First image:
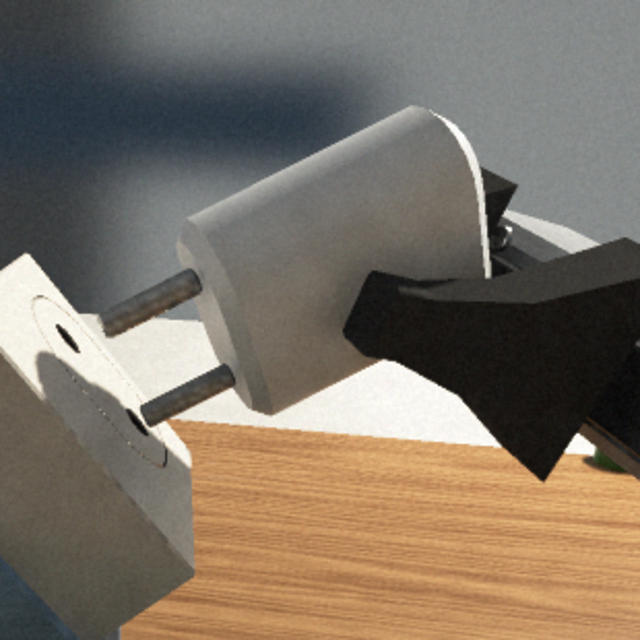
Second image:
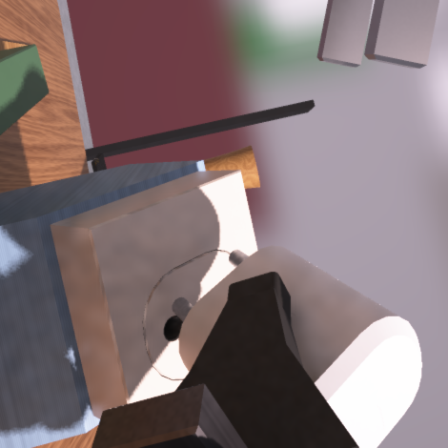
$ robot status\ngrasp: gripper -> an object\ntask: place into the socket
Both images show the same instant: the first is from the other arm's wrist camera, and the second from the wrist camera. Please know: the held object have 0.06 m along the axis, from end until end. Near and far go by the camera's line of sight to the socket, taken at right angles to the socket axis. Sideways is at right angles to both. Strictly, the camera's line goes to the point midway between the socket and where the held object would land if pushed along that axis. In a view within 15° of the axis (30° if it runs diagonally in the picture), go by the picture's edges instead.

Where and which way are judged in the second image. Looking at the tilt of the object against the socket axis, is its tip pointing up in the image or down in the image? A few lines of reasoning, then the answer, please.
Tip at (207, 279)
50 mm back along its center line: (328, 381)
If it were straight, that would be at (360, 307)
The difference has a component of 79.4 px down in the image
At about 5.41 px/mm, that's 79.4 / 5.41 = 14.7 mm
Its tail end leans asin(14.7 / 50) = 17° that way, so its tip points up in the image
So: Up

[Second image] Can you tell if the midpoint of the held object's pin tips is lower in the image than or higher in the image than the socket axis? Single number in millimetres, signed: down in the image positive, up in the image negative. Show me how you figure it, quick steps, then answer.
Tip at (207, 279), socket at (201, 312)
Gap along the axis ≈ 5.5 mm
Pushed straight in, it lands at (194, 277)
Its miss has a component of 32.3 px up in the image
Scale that way ≈ 3.92 px/mm
Offset = 32.3 / 3.92 = 8.2 mm
So: -8.2

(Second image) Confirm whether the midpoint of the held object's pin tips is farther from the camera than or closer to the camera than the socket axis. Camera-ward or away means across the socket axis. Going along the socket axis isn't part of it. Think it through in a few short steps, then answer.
The second image: tip at (207, 279), socket at (201, 312)
The first image: tip at (123, 375), socket at (103, 381)
Let g be the gap along the axis, d the offset away from the second image's camera, and s the offset downward in the second image
s ≈ -8.3 mm
In the second image it looks -0.6 mm out along the axis: 0.64 g + 0.77 d + 0.03 s = -0.6
In the first image it looks 3.2 mm out along the axis: 0.97 g + 0.09 d + 0.21 s = 3.2
Solving: g = 5.6 mm, d = -5.1 mm
So: Closer

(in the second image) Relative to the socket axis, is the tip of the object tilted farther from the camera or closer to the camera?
Farther

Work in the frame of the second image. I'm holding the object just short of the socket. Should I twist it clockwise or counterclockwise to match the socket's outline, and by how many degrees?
Clockwise, 22 degrees.

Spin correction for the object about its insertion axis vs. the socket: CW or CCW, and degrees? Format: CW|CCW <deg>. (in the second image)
CW 22
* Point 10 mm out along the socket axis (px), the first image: (147, 346)
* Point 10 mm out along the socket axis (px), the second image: (225, 317)
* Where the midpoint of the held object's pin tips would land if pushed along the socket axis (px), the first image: (97, 395)

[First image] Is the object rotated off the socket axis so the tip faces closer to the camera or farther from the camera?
Closer

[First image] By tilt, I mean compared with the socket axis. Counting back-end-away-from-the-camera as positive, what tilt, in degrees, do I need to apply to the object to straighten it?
-14 degrees

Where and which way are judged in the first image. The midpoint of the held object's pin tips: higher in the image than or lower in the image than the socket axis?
Lower

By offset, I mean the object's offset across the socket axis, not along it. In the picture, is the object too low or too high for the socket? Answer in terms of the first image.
It's too low in the picture.

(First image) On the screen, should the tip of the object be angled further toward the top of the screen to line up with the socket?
No

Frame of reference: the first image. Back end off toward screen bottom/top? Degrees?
Toward screen bottom, 11°
